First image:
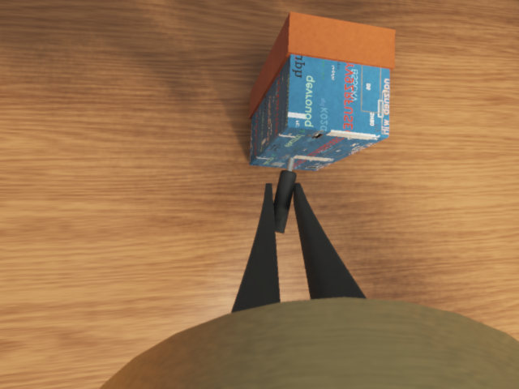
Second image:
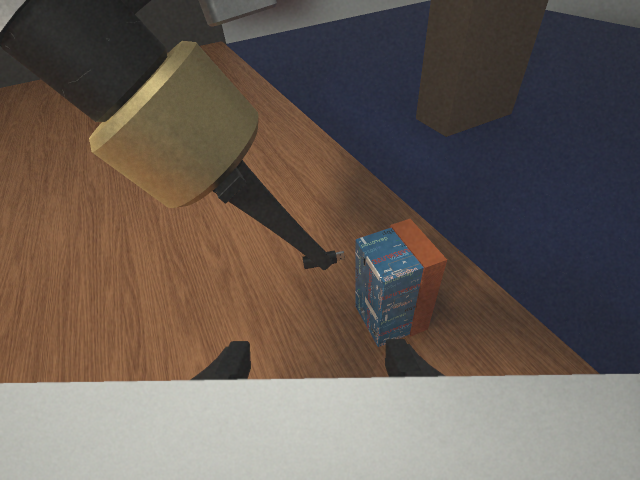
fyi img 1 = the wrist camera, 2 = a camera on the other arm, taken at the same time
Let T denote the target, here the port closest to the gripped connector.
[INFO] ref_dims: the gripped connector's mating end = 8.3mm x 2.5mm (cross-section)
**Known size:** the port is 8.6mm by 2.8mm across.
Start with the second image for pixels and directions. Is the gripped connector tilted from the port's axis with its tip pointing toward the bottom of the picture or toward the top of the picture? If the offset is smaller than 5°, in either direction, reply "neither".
down
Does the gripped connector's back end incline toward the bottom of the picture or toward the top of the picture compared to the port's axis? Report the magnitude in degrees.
8° up
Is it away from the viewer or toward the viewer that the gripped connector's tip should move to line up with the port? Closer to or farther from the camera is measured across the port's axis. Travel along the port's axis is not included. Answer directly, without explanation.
toward
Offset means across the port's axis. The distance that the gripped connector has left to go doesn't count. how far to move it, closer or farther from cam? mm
closer, 7 mm
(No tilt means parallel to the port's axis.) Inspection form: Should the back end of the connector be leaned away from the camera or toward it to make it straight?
The back end should be leaned 6° toward the camera.
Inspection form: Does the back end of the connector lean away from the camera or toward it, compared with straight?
The back end leans 6° away from the camera.
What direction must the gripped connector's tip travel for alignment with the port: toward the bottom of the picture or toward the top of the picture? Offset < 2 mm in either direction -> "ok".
down
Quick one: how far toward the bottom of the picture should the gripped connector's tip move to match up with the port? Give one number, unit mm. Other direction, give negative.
11
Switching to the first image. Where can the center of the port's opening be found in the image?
(317, 136)
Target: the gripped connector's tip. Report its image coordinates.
(291, 159)
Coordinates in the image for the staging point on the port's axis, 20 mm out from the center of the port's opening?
(315, 176)
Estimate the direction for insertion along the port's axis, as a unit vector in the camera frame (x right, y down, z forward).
[0.05, -0.99, 0.11]
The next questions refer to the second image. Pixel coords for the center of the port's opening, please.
(364, 261)
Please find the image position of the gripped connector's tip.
(343, 255)
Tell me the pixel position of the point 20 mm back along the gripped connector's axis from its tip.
(320, 259)
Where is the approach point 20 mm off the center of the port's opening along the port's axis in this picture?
(342, 269)
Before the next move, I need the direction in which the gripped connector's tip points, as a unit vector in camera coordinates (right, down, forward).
[0.98, -0.19, 0.09]
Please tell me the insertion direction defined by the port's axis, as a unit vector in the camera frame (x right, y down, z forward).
[0.93, -0.30, 0.21]
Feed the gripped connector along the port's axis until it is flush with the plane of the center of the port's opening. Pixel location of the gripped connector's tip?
(357, 250)
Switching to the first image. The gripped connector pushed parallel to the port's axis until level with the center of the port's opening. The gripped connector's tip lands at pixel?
(292, 132)
